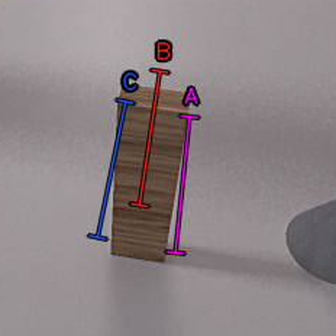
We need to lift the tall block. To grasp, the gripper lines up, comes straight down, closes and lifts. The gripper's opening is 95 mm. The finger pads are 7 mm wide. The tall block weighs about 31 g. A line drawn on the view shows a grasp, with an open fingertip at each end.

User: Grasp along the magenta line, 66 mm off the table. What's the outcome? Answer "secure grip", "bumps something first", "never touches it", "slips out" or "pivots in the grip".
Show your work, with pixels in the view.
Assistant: Open fingertips: (175, 252) and (189, 116)
Way in: clear.
The fingers overlap it by 46 mm from their tips.
Width at the pads: 14 mm
Once gripped, the pads press on it head-on.
Weight: about 31 g
Center of mass: (145, 184), 16 mm horizontally from the middle of where it's gripped
The pads can hold that.
Answer: secure grip
